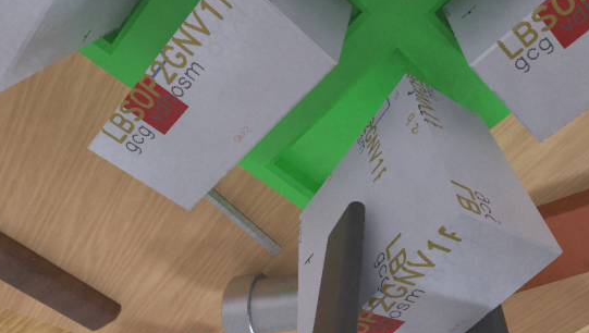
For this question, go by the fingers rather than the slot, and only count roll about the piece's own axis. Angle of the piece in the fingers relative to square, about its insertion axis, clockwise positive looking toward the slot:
+5.7°
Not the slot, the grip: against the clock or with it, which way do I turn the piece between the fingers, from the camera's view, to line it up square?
against
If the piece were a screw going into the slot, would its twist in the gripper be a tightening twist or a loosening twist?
It would be a tightening twist of 5.7 degrees.
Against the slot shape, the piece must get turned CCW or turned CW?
CW
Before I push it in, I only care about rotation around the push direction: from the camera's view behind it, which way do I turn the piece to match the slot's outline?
Clockwise
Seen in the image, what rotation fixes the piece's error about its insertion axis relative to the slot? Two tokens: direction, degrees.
clockwise 11.2
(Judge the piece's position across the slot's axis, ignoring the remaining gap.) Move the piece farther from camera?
Yes
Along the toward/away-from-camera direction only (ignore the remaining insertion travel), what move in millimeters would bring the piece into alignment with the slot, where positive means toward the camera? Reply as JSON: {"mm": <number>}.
{"mm": -4.0}
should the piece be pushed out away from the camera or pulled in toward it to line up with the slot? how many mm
pushed out away from the camera, 4.0 mm
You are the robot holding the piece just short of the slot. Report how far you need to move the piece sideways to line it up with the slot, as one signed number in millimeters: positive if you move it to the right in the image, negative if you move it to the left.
-7.2 mm
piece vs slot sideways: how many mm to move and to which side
7.2 mm, left
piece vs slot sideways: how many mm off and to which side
7.2 mm, right
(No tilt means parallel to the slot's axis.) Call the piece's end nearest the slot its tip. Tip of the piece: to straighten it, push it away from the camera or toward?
Away
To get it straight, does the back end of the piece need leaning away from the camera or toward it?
Toward the camera
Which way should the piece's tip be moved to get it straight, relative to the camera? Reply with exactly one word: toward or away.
away
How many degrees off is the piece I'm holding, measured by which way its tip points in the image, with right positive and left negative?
-8.6°
